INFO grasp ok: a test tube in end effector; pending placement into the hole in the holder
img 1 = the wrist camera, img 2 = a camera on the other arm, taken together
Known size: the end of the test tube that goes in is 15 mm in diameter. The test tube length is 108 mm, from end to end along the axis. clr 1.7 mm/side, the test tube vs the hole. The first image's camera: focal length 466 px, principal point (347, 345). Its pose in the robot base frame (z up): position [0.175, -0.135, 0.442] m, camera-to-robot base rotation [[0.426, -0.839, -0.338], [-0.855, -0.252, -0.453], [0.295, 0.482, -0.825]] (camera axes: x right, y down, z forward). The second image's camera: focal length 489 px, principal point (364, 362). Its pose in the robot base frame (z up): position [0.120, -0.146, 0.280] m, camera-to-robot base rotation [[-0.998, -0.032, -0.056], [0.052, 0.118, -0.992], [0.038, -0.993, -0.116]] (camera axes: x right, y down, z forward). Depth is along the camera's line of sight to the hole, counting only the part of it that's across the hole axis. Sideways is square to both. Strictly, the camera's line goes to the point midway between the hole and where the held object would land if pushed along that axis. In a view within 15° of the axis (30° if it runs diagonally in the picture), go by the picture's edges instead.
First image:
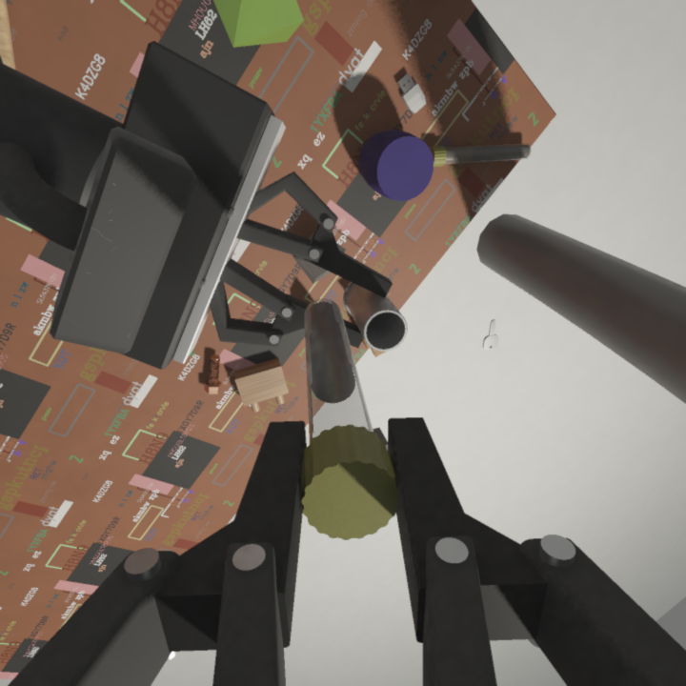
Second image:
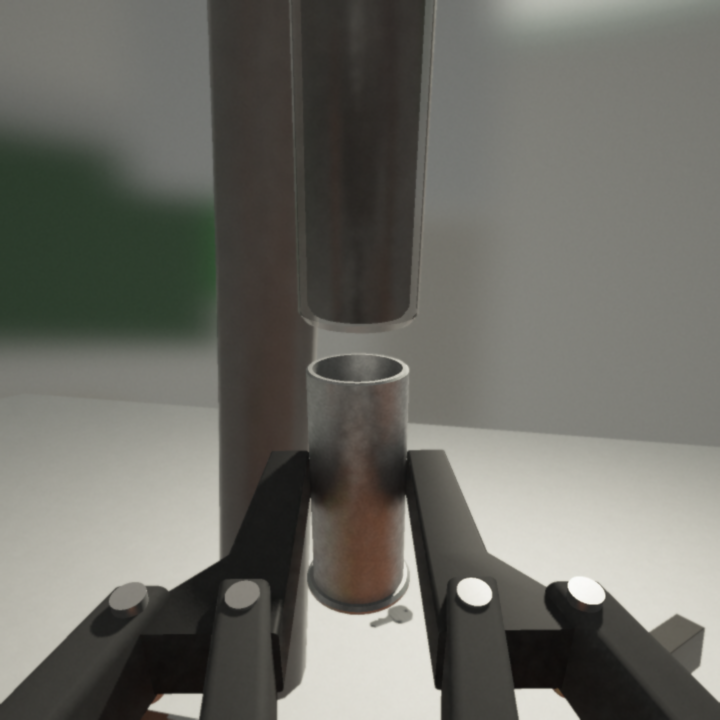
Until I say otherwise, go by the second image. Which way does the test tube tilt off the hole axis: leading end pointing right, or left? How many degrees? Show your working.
Leading end at (358, 317)
30 mm back along its center line: (362, 39)
If it were straight, that would be at (357, 44)
The difference has a component of 5.2 px right
At about 9.41 px/mm, that's 5.2 / 9.41 = 0.6 mm
Its tail end leans asin(0.6 / 30) = 1° that way, so its leading end points left
Answer: Left, 1°
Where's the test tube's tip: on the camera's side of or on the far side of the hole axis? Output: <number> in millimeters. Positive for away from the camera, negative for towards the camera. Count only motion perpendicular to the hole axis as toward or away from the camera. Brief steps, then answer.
The second image: leading end at (358, 317), hole at (357, 366)
The first image: leading end at (322, 315), hole at (385, 331)
Let g be the gap along the axis, d the offset away from the second image's camera, and s the offset to the right in the second image
s ≈ 0.1 mm
In the second image it looks 6.2 mm out along the axis: 0.95 g + 0.3 d = 6.2
In the first image it looks -19.0 mm out along the axis: 0.43 g + 0.77 d + 0.46 s = -19.0
Solving: g = 17.4 mm, d = -34.5 mm
Answer: -34.5
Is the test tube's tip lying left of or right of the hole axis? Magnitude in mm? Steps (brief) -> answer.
Leading end at (358, 317), hole at (357, 366)
Gap along the axis ≈ 17.2 mm
Pushed straight in, it lands at (358, 441)
Its miss has a component of 0.8 px right
Scale that way ≈ 5.9 px/mm
Offset = 0.8 / 5.9 = 0.1 mm
Answer: Right, 0.1 mm
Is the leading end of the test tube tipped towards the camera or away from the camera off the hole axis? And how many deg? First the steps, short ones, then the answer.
If it were straight, the test tube would be seen about 78° from end-on
It's seen about 75° from end-on
Its tail end leans 78 - 75 = 3° towards the camera, so its leading end points away from the camera
Answer: Away, 3°
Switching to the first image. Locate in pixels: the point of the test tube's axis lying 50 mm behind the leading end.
(331, 368)
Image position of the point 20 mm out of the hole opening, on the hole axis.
(397, 348)
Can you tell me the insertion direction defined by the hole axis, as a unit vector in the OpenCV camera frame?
[-0.16, -0.39, 0.91]
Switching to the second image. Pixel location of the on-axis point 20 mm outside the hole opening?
(357, 267)
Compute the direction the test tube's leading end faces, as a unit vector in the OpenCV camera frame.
[-0.02, 0.94, 0.35]
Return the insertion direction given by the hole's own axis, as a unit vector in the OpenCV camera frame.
[0.00, 0.96, 0.29]
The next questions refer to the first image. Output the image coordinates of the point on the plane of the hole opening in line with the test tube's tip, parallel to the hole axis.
(318, 302)
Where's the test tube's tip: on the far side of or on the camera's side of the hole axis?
Camera's side
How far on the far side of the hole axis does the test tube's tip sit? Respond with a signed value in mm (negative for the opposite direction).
-27.1
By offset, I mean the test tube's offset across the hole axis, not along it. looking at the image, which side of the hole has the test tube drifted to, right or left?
left
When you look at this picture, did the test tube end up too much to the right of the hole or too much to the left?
left
